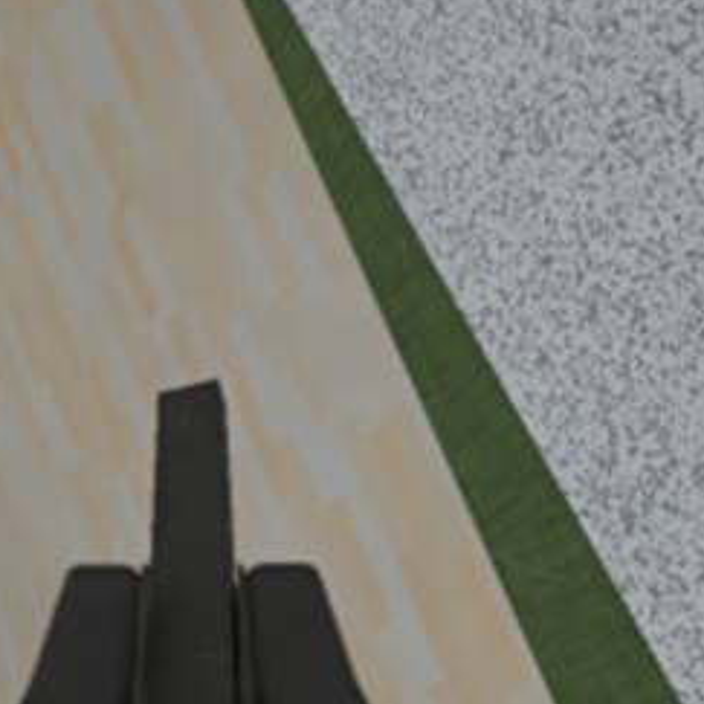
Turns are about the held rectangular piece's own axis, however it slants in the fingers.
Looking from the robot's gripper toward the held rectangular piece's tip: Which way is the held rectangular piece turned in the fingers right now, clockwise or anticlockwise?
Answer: Anticlockwise

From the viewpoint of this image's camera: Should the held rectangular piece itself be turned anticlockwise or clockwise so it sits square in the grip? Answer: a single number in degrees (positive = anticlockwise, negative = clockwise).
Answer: -14.8

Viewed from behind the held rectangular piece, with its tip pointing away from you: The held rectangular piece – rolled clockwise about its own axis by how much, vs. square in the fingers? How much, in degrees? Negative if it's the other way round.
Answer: -14.8
